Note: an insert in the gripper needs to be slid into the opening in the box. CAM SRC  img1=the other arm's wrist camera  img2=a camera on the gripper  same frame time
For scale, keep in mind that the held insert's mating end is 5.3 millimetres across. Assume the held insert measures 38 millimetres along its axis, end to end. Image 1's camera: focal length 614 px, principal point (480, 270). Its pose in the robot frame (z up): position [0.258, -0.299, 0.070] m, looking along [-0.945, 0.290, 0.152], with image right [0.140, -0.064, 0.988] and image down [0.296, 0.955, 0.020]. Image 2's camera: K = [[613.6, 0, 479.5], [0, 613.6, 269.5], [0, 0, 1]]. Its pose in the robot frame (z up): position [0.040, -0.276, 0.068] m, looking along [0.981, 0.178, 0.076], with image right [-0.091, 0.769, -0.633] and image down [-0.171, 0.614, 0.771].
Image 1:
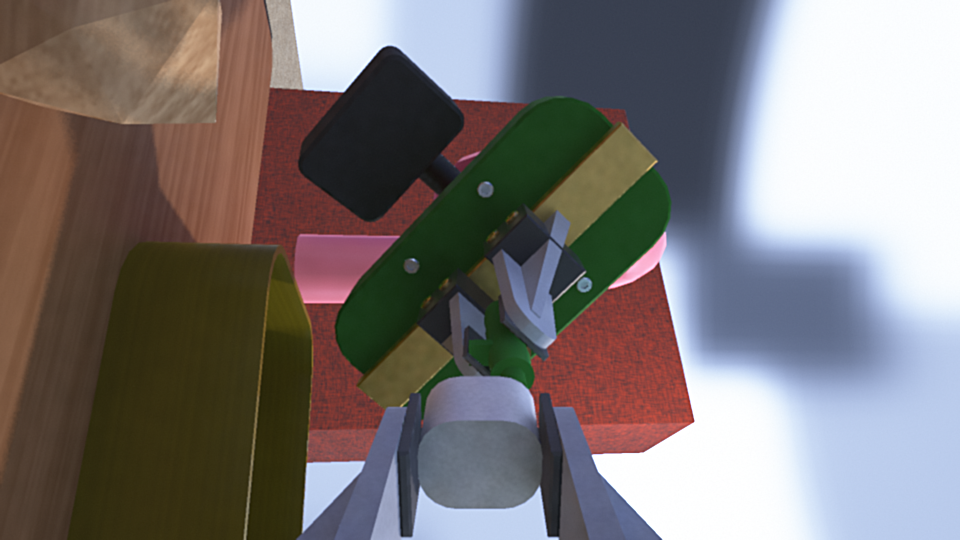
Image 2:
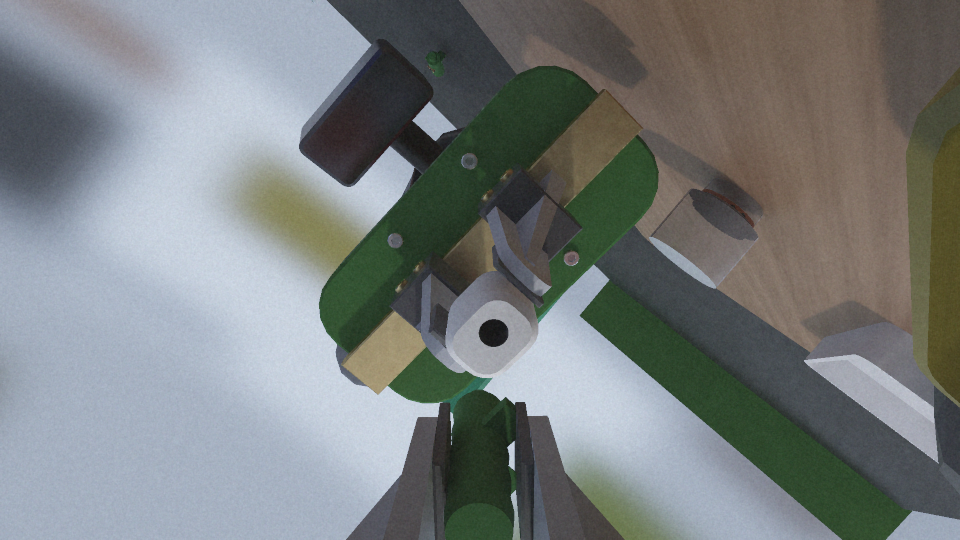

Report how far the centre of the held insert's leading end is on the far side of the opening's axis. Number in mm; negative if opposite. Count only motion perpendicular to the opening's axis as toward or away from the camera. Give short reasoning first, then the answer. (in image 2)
Image 2: tip at (479, 401), opening at (493, 333)
Image 1: tip at (514, 390), opening at (474, 409)
Let g be the gap along the axis, d the offset away from image 2's camera, and s the offset to the right in image 2
s ≈ -3.2 mm
In image 2 it looks 12.7 mm out along the axis: 0.37 g + 0.93 d + 0.03 s = 12.7
In image 1 it looks 3.9 mm out along the axis: 0.5 g - 0.6 d - 0.62 s = 3.9
Solving: g = 13.8 mm, d = 8.3 mm
Answer: 8.3

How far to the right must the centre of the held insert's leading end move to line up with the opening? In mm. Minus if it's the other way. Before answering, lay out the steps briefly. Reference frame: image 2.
Tip at (479, 401), opening at (493, 333)
Gap along the axis ≈ 13.8 mm
Pushed straight in, it lands at (479, 370)
Its miss has a component of 15.4 px to the left
Scale that way ≈ 4.82 px/mm
Offset = 15.4 / 4.82 = 3.2 mm
Answer: 3.2

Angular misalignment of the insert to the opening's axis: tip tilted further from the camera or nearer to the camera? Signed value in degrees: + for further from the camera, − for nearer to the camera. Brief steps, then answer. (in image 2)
Tip at (479, 401)
30 mm back along its center line: (479, 494)
If it were straight, that would be at (479, 504)
The difference has a component of 10.1 px nearer to the camera
At about 6.1 px/mm, that's 10.1 / 6.1 = 1.7 mm
Its back end leans asin(1.7 / 30) = 3° that way, so its tip points further from the camera
Answer: 3
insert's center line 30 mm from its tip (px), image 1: (503, 328)
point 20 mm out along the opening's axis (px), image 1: (475, 361)
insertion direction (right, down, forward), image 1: [0.00, 0.29, -0.96]
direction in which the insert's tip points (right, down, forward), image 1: [0.04, 0.33, -0.94]
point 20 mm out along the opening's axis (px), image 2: (496, 376)
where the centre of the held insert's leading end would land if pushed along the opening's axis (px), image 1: (519, 427)

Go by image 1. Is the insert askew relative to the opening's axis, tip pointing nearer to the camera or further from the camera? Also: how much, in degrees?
further, 2 degrees

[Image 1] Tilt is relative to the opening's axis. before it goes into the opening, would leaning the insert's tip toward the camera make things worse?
no
